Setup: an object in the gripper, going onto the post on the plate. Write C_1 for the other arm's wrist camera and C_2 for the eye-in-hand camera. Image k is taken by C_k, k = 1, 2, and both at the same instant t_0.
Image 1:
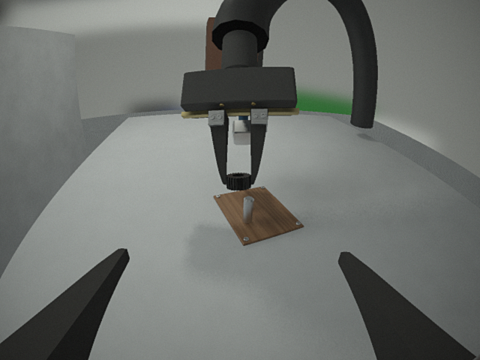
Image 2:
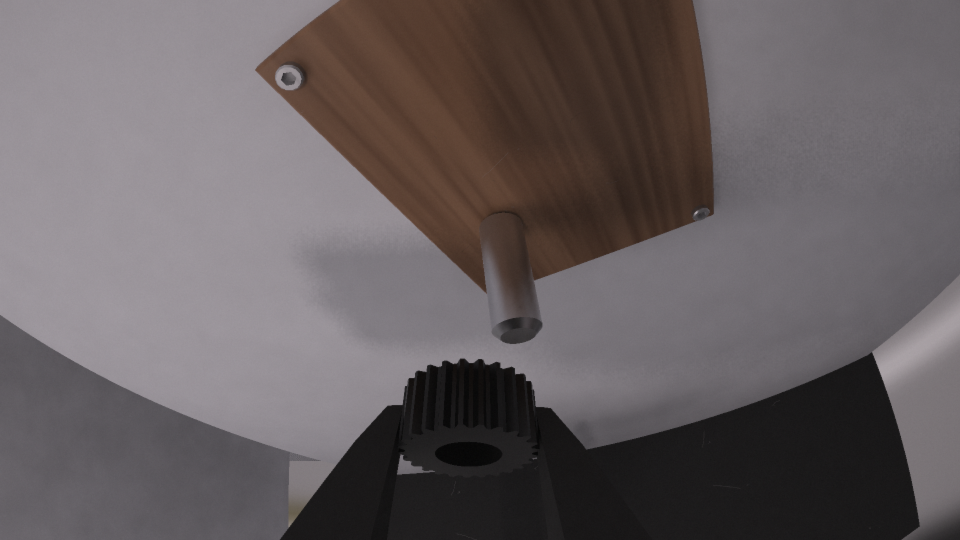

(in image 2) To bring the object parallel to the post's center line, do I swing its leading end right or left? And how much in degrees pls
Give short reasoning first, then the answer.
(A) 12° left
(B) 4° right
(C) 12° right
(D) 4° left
Leading end at (469, 396)
10 mm back along its center line: (468, 439)
If it were straight, that would be at (473, 443)
The difference has a component of 3.6 px left
At about 5.16 px/mm, that's 3.6 / 5.16 = 0.7 mm
Its tail end leans asin(0.7 / 10) = 4° that way, so its leading end points right
Answer: D

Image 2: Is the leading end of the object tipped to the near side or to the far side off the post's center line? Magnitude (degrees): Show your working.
If it were straight, the object would be seen about 73° from end-on
It's seen about 59° from end-on
Its tail end leans 73 - 59 = 14° to the near side, so its leading end points to the far side
Answer: 14° to the far side
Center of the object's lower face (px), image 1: (238, 187)
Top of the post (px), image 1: (249, 198)
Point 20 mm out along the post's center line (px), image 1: (250, 182)
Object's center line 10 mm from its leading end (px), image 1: (238, 178)
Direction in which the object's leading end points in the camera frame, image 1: [0.03, 0.97, 0.25]
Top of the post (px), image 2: (518, 336)
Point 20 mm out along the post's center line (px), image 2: (531, 424)
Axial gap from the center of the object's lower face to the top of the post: 12.7 mm
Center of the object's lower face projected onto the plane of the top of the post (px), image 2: (464, 340)
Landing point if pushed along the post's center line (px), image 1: (238, 197)
